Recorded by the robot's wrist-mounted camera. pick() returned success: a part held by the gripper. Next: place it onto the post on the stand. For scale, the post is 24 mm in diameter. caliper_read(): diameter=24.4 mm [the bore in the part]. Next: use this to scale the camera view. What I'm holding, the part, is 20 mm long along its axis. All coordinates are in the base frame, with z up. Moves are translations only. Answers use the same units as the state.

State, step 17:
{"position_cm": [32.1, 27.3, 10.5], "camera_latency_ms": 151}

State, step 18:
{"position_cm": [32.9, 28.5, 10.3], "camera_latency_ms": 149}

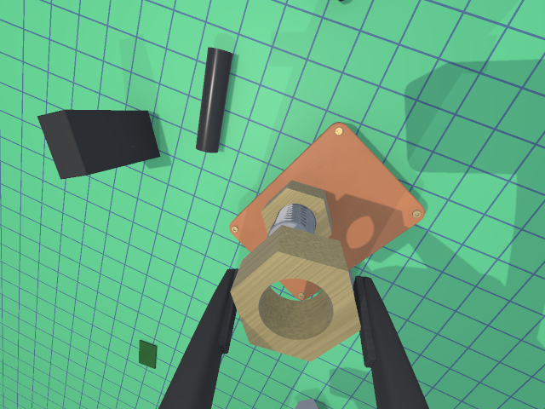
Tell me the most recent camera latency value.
149 ms
